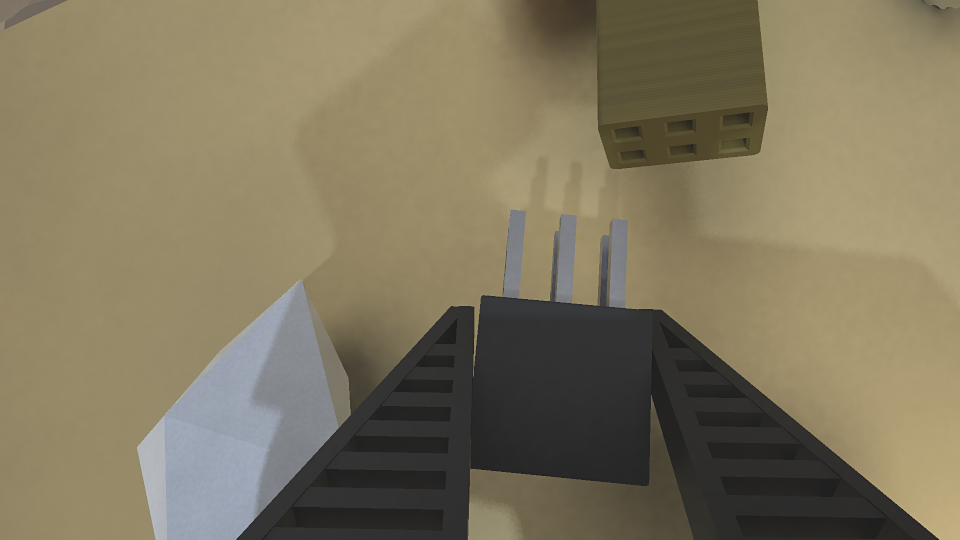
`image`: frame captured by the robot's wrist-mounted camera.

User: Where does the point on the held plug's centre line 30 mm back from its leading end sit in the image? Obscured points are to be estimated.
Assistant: (553, 411)

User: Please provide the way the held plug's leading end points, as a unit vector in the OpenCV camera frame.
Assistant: [0.10, -0.96, 0.27]

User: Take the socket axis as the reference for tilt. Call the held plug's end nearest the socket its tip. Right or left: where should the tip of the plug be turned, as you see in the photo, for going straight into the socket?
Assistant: left

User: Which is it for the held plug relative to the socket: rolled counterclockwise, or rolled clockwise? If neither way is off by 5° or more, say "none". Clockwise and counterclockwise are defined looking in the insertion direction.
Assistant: Clockwise

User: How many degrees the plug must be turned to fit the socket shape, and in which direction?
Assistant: 18.9° counterclockwise

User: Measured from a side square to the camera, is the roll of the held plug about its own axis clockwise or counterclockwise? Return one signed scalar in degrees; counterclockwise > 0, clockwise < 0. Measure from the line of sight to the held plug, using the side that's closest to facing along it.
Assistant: -6.2

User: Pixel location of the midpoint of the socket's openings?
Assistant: (680, 140)

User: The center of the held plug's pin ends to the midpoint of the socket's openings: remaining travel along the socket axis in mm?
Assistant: 12.7 mm

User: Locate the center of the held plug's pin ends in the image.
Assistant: (564, 225)

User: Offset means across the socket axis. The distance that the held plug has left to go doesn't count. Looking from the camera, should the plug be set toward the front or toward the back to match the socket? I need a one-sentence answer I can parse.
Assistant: It should be set toward the front.

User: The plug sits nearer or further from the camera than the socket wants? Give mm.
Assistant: Further, 2.7 mm.

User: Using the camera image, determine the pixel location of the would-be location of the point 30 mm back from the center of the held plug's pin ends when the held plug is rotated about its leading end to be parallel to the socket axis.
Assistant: (564, 411)

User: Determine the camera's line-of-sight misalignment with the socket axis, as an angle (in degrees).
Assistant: 62.8°

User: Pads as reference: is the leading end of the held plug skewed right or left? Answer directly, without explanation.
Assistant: Right

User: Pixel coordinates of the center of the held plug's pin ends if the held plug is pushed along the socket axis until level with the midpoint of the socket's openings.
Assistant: (565, 155)

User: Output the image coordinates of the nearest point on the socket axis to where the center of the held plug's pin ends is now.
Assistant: (684, 215)
